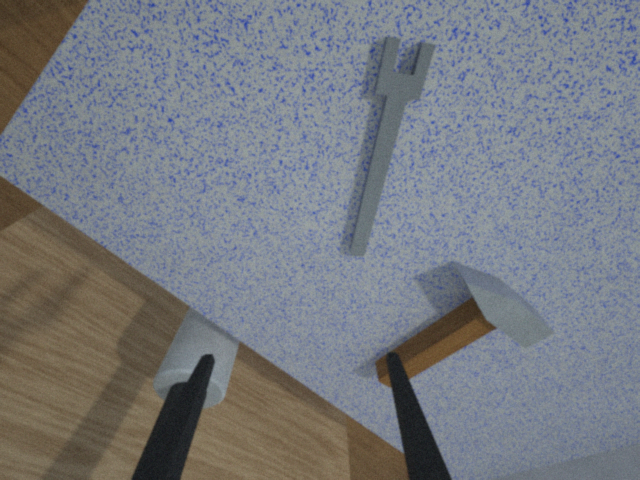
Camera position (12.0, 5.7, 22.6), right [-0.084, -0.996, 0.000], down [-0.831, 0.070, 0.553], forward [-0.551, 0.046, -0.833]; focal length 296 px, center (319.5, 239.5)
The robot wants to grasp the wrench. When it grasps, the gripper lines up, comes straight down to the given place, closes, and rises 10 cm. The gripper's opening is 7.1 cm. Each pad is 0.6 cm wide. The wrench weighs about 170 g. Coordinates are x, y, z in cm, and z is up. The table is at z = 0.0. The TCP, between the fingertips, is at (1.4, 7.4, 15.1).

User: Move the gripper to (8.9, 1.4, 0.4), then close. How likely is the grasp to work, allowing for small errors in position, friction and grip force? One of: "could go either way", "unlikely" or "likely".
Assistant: likely

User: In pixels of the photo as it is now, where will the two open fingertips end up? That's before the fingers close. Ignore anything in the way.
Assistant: (335, 93) and (440, 91)

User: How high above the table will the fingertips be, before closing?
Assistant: 0.4 cm
